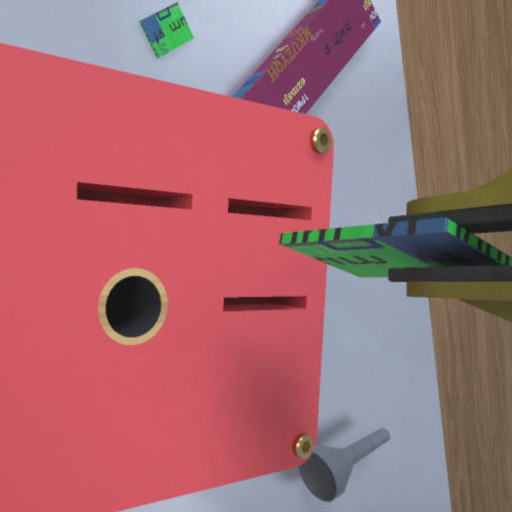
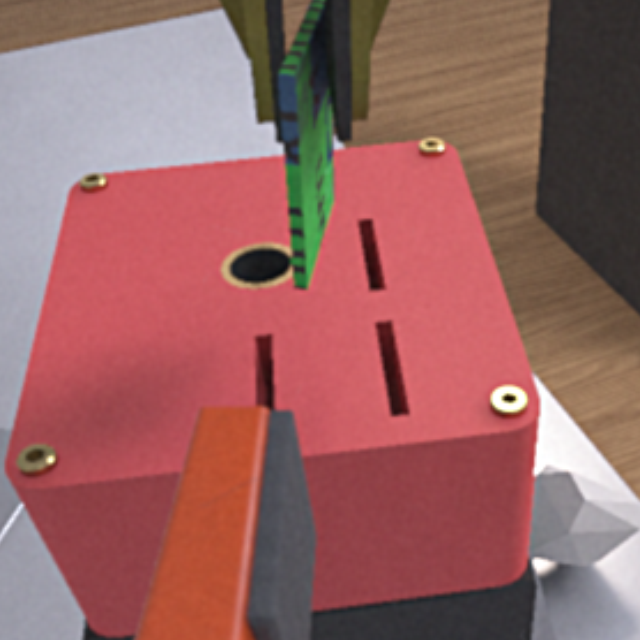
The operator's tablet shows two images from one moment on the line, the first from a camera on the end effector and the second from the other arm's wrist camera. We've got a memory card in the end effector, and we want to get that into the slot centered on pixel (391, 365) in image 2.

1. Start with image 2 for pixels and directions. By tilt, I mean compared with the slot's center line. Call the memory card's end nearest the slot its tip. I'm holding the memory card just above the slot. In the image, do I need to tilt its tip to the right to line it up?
Yes

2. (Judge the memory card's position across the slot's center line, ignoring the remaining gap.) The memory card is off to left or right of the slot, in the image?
Left

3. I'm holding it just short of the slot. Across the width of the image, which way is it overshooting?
To the left.

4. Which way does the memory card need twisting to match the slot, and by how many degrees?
Counterclockwise, 14°

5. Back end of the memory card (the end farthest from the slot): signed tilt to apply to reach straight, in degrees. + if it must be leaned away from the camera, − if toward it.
3°

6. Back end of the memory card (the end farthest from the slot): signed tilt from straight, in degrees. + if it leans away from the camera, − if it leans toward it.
-3°

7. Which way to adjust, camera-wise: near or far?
Near.

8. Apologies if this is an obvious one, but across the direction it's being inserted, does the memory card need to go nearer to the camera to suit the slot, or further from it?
nearer

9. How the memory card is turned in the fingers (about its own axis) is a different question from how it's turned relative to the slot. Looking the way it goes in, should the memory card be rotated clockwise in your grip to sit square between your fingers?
No

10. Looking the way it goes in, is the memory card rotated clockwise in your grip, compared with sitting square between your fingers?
Yes
